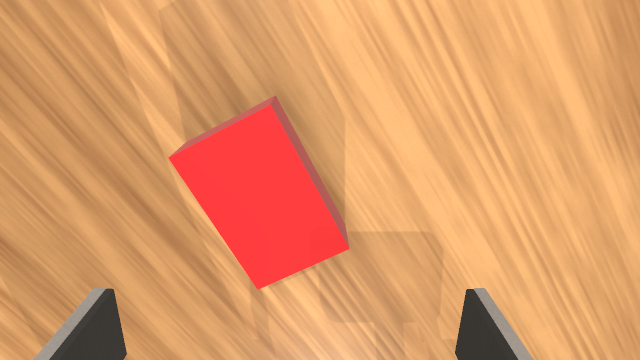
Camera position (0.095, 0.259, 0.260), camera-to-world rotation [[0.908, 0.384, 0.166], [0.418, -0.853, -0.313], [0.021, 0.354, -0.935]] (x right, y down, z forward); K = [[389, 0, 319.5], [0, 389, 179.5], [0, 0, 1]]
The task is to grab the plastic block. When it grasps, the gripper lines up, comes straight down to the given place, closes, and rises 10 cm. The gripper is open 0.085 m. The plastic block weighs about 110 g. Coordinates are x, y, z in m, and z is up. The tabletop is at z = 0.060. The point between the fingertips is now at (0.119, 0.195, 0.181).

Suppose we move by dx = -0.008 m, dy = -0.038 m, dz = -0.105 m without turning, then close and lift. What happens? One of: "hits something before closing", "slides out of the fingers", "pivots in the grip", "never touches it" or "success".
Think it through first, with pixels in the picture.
Open fingertips: (178, 231) and (339, 232)
Their height above the table: 0.016 m
Way in: a finger hits the plastic block at (340, 252).
Answer: hits something before closing
